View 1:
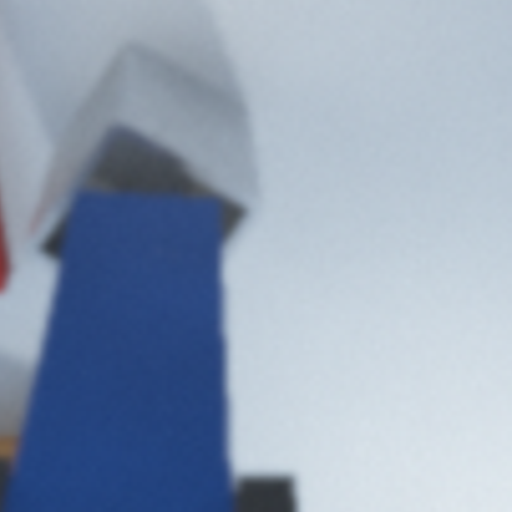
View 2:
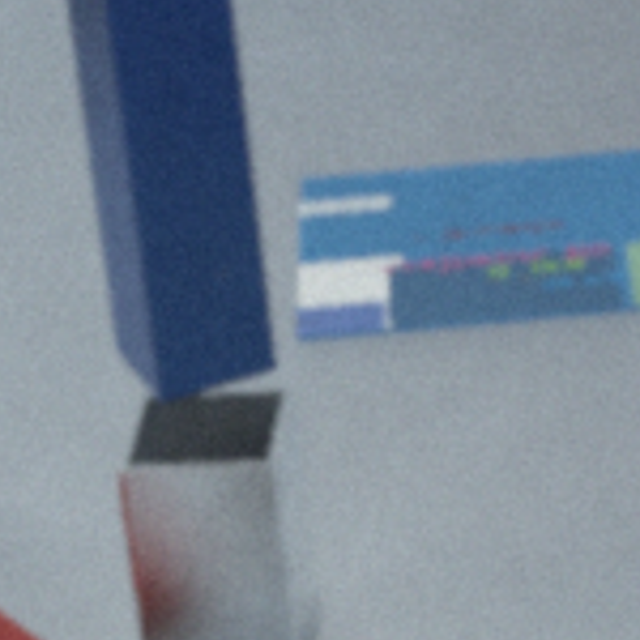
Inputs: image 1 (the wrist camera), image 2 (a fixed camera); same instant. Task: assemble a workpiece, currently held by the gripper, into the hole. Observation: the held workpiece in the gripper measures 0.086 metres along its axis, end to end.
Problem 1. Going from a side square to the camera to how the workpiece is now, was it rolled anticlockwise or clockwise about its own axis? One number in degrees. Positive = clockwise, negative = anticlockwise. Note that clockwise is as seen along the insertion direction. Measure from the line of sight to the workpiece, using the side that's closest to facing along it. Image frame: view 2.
-17.6
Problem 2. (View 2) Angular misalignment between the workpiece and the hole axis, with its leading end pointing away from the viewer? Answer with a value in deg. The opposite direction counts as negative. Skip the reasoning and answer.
0.0
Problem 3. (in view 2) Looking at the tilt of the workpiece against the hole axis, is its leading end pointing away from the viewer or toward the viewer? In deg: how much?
0.0°
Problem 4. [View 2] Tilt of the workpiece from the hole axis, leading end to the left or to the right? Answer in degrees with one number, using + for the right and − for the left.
0.0
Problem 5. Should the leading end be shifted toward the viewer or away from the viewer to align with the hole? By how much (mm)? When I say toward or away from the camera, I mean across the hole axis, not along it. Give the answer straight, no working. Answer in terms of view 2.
1 mm toward
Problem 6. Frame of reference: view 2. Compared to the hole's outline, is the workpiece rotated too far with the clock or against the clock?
against
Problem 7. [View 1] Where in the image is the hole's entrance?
(143, 231)
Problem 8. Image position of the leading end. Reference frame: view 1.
(142, 255)
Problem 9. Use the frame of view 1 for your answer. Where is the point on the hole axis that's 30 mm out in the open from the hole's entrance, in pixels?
(132, 353)
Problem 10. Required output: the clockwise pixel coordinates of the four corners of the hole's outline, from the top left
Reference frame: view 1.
(119, 134), (250, 209), (165, 323), (36, 250)
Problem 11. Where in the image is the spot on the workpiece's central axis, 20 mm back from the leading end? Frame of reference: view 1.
(135, 339)
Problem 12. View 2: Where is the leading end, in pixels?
(197, 365)
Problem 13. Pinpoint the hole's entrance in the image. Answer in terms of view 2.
(206, 428)
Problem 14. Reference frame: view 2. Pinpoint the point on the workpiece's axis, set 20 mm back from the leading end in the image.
(178, 223)
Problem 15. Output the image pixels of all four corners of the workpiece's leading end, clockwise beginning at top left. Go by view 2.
(124, 357), (229, 328), (270, 372), (164, 403)
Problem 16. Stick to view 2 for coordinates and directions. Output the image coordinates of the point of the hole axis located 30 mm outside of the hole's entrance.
(178, 215)
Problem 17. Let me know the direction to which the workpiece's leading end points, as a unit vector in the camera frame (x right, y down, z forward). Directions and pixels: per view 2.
[0.03, 0.89, 0.46]
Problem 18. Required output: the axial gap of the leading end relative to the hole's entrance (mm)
9
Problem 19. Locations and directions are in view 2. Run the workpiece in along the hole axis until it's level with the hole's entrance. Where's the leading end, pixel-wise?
(205, 424)
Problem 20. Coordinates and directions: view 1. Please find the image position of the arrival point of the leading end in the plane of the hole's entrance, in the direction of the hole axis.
(144, 225)
